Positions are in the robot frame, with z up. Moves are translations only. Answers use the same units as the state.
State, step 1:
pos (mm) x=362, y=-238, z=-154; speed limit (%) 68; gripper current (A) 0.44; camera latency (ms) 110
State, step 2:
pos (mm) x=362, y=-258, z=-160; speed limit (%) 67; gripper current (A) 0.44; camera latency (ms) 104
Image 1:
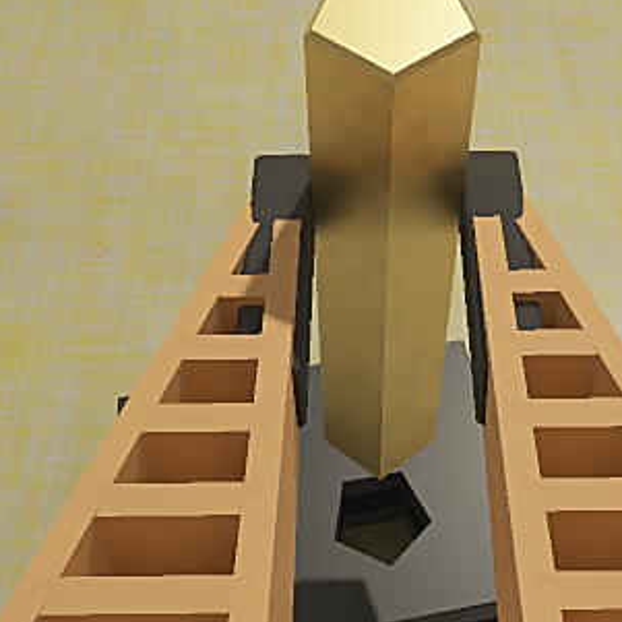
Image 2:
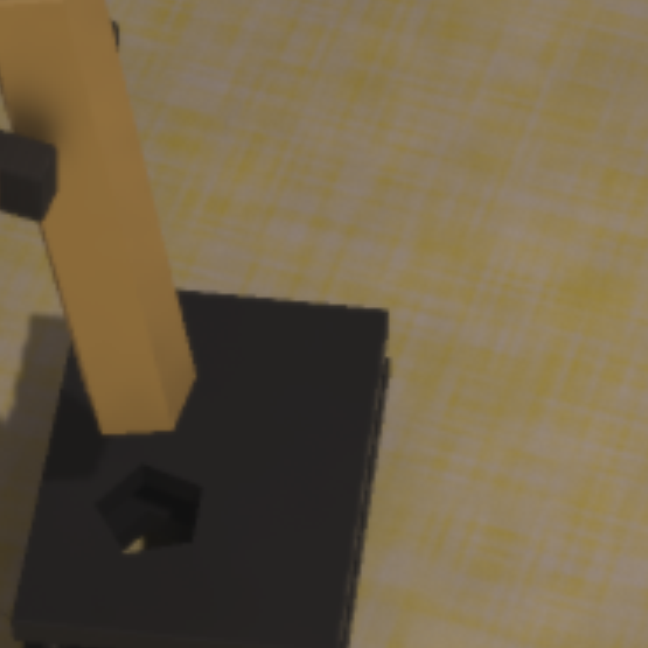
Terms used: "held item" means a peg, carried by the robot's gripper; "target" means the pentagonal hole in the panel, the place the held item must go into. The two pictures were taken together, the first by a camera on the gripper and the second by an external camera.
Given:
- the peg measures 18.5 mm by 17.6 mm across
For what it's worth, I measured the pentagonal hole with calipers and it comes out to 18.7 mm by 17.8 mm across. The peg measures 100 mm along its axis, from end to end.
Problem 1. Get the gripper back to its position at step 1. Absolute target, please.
x=362, y=-238, z=-154
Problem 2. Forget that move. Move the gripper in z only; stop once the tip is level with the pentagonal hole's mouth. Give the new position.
x=362, y=-258, z=-192
